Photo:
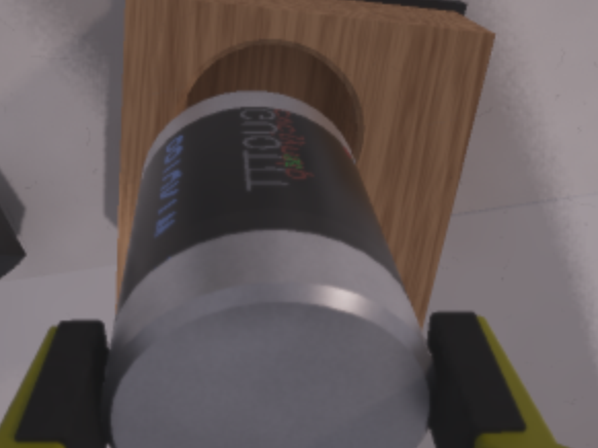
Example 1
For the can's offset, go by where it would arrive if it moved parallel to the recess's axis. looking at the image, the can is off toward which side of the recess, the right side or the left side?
the left side
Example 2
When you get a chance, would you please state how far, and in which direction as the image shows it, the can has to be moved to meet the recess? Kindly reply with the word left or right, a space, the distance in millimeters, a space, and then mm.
right 5.6 mm
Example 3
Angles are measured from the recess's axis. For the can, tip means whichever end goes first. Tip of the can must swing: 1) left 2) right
2
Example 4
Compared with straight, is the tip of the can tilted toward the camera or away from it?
The tip is tilted 7° toward the camera.
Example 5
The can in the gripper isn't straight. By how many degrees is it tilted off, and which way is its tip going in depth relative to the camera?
7°, tip toward the camera
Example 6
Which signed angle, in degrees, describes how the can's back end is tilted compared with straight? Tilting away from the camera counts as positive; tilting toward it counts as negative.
+7°
